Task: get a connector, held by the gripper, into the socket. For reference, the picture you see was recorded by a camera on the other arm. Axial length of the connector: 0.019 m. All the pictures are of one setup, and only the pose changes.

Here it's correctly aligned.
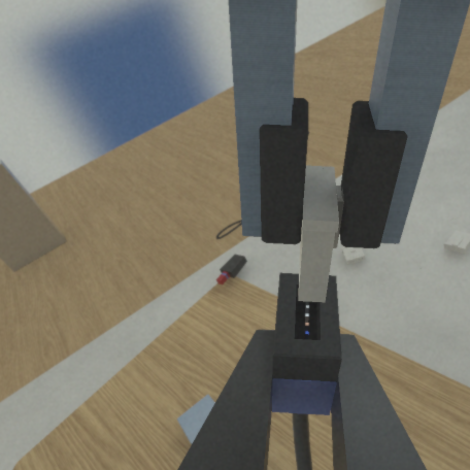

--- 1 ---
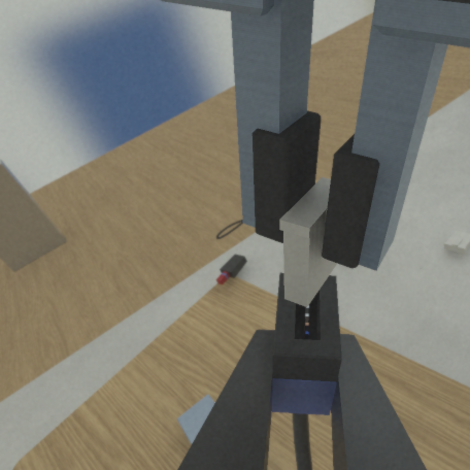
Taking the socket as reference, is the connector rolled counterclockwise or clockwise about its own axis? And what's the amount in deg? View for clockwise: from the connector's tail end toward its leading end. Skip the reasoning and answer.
26° clockwise

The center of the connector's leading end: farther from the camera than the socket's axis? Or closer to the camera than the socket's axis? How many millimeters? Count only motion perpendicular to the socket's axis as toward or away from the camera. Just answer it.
2 mm farther

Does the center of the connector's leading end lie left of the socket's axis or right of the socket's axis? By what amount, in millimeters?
0 mm

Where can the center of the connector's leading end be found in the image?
(312, 280)

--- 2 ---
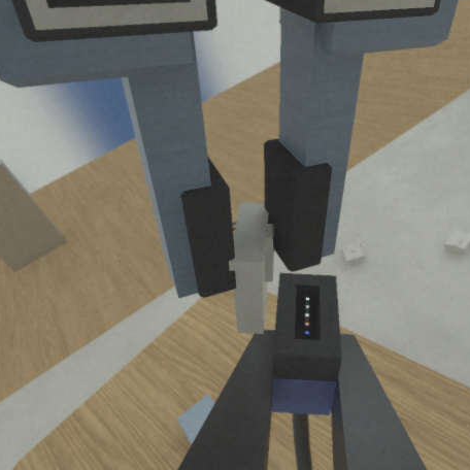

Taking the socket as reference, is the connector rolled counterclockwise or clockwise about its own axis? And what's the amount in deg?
1° counterclockwise

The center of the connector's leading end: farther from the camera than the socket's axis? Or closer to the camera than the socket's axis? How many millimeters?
3 mm closer

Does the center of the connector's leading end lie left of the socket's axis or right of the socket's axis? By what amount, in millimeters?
12 mm left

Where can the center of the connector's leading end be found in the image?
(253, 304)

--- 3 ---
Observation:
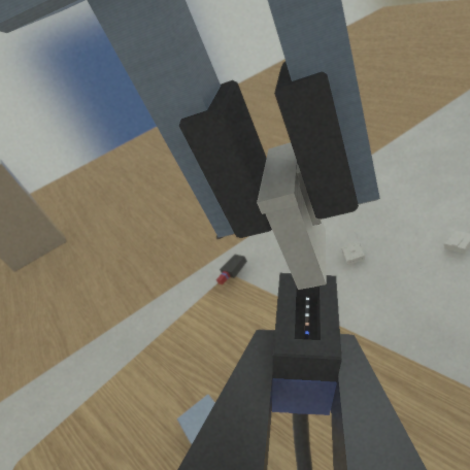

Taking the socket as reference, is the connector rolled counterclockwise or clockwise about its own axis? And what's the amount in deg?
1° clockwise

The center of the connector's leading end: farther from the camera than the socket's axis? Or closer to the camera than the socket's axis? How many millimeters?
2 mm closer

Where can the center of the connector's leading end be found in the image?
(313, 259)

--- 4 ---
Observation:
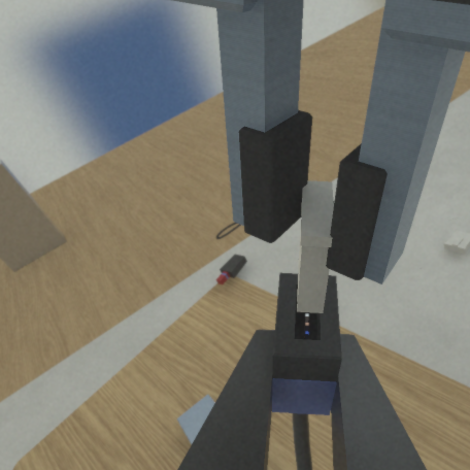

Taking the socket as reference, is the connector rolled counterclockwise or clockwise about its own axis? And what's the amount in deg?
0°

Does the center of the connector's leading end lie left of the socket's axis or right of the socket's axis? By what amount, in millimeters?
0 mm

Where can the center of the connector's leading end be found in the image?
(309, 285)

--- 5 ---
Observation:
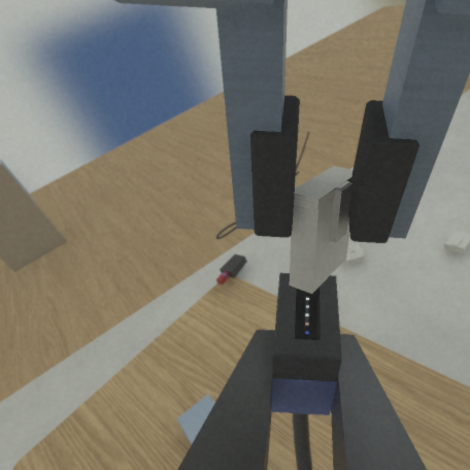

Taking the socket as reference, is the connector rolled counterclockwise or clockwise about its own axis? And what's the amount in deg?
29° clockwise

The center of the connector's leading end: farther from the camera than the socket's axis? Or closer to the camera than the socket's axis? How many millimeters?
1 mm farther

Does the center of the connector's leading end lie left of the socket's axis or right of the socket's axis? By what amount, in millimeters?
2 mm right

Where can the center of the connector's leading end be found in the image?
(319, 272)

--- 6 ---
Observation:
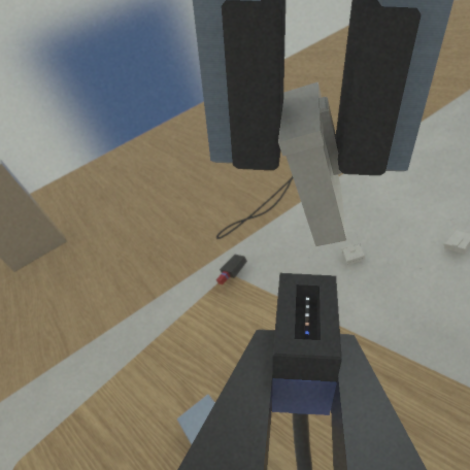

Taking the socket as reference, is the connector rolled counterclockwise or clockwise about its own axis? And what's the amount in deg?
0°

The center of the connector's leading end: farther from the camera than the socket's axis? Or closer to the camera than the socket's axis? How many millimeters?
0 mm

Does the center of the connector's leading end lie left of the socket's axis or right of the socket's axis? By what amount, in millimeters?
2 mm right

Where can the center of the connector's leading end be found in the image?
(329, 216)

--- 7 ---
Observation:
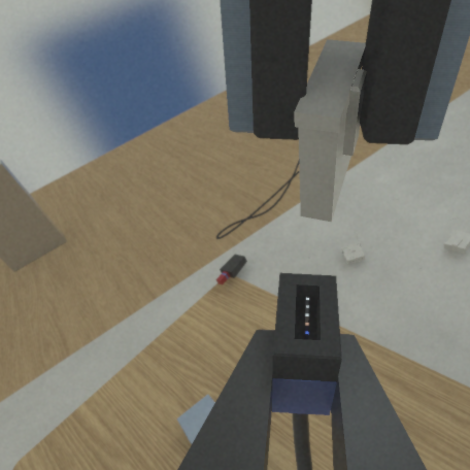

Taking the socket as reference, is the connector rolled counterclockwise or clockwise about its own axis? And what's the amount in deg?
14° clockwise

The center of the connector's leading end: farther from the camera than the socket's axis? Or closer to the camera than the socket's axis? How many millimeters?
1 mm farther

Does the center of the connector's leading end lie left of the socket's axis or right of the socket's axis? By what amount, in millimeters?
1 mm right

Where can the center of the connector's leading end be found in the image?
(327, 186)
